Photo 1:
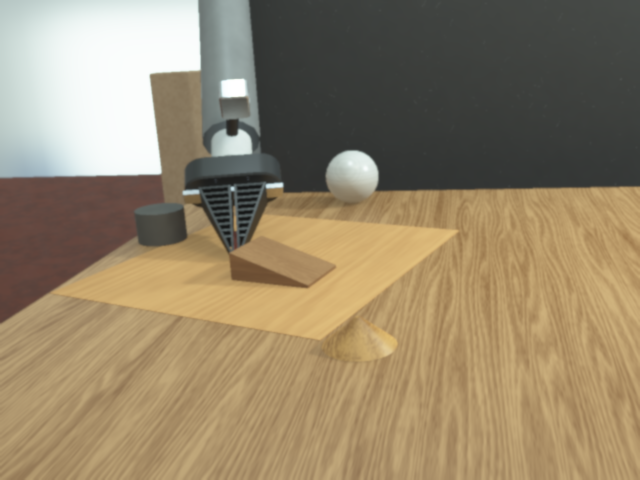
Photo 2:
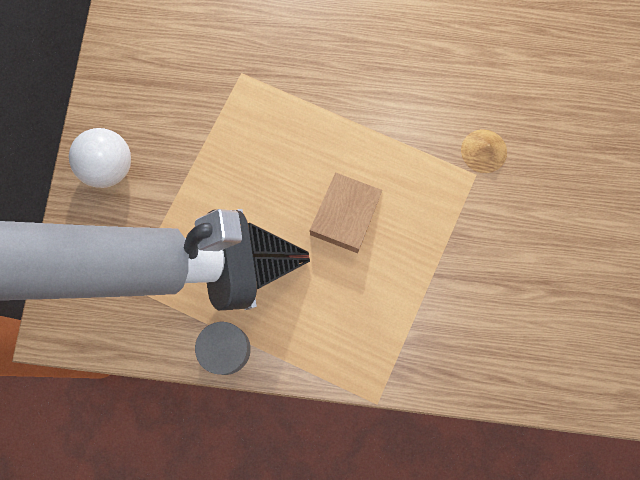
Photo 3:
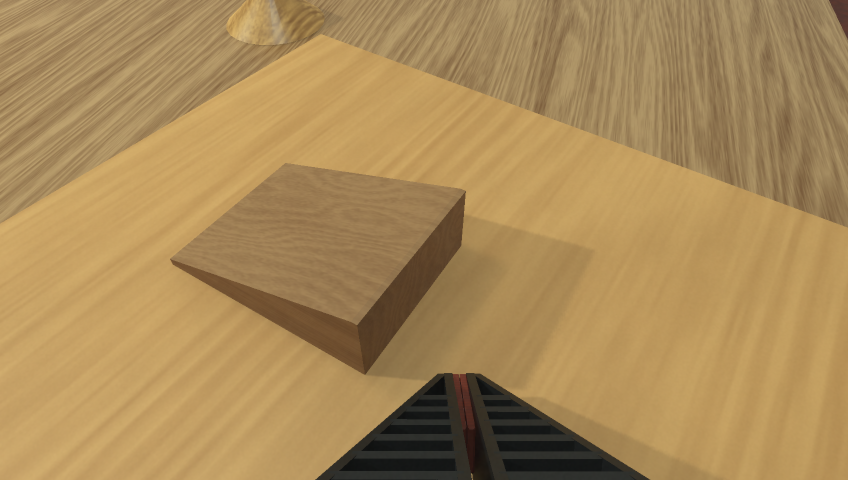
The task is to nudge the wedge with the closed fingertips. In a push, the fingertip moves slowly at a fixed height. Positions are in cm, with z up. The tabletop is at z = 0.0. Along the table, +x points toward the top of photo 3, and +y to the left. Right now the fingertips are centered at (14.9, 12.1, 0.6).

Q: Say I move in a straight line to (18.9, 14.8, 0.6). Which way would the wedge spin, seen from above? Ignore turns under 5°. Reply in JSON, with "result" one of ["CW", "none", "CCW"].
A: {"result": "none"}
